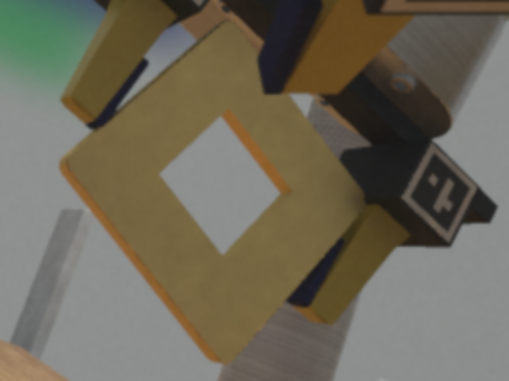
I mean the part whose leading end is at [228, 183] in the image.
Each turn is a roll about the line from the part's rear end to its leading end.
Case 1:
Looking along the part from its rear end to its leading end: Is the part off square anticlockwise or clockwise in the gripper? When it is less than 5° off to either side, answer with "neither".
Anticlockwise
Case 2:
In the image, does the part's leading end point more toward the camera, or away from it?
Toward
